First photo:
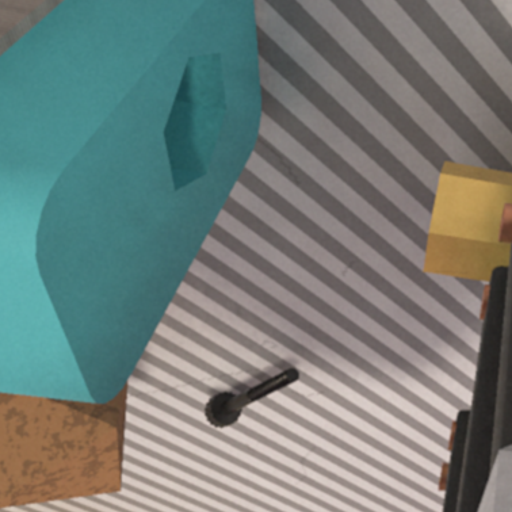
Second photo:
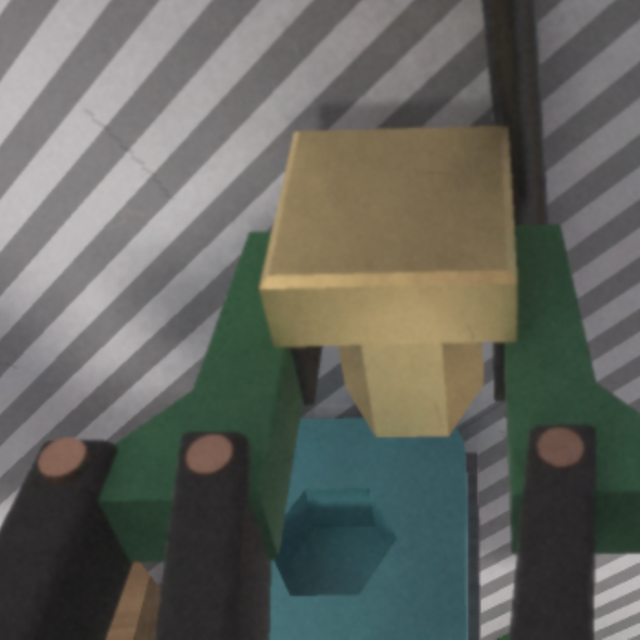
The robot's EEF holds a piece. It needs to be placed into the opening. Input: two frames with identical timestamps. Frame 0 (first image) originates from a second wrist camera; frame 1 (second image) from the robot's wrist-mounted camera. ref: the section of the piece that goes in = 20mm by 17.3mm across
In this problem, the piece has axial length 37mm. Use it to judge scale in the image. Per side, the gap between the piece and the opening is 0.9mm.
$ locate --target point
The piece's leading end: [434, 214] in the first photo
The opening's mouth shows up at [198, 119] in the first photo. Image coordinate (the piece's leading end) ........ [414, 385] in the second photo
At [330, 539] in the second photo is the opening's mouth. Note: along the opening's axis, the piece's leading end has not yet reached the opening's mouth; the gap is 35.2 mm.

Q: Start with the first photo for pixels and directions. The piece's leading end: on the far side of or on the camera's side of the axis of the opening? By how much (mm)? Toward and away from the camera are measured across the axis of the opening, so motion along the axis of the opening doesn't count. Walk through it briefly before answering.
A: The first photo: tip at [434, 214], opening at [198, 119]
The second photo: tip at [414, 385], opening at [330, 539]
Let g be the gap along the axis, d the offset away from the first photo's camera, and s the offset downward in the first photo
s ≈ 8.5 mm
In the first photo it looks 37.9 mm out along the axis: 0.94 g + 0.34 d - 0.01 s = 37.9
In the second photo it looks 16.6 mm across the axis (right is positive): 0.89 d + 0.45 s = 16.6
Solving: g = 35.2 mm, d = 14.4 mm
Final answer: far side, 14.4 mm

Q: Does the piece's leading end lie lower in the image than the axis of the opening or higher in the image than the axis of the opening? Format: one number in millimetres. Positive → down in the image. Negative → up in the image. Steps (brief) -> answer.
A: Tip at [434, 214], opening at [198, 119]
Gap along the axis ≈ 35.2 mm
Pushed straight in, it lands at [219, 179]
Its miss has a component of 55.0 px down in the image
Scale that way ≈ 6.45 px/mm
Offset = 55.0 / 6.45 = 8.5 mm
Final answer: 8.5

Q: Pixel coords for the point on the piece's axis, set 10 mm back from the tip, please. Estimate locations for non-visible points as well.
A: [491, 224]

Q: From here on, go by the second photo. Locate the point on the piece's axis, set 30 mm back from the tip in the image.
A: [398, 234]

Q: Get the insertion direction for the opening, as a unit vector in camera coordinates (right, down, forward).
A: [0.03, 0.75, 0.66]

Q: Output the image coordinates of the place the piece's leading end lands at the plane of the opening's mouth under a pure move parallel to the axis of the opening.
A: [428, 515]
